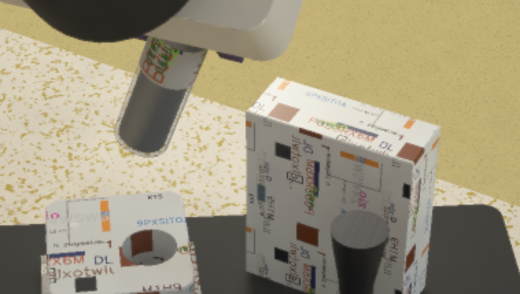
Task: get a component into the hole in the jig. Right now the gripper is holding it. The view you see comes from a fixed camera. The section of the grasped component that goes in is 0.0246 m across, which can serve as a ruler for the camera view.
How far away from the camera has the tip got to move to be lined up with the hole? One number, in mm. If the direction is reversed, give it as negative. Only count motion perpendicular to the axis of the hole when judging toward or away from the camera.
-1
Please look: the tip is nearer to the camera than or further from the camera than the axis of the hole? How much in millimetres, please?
1 mm further
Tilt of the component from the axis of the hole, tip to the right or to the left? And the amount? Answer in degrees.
18° left
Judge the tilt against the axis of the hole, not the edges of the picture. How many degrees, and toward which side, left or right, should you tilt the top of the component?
18 degrees, left
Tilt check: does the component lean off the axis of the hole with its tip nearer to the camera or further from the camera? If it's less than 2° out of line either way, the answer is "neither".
Further
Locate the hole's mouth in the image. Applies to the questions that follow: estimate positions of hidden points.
(149, 247)
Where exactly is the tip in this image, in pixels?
(140, 138)
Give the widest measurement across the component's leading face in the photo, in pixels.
51
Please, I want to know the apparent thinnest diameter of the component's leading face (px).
34
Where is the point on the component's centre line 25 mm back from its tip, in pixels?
(156, 96)
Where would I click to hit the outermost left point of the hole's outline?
(121, 248)
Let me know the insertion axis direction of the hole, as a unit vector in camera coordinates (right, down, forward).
[-0.01, 0.76, 0.65]
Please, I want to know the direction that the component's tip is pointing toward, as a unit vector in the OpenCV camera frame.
[-0.33, 0.66, 0.68]
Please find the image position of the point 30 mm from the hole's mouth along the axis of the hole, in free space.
(146, 196)
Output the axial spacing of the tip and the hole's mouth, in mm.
62
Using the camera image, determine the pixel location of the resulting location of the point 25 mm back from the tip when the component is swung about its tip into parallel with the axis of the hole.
(137, 90)
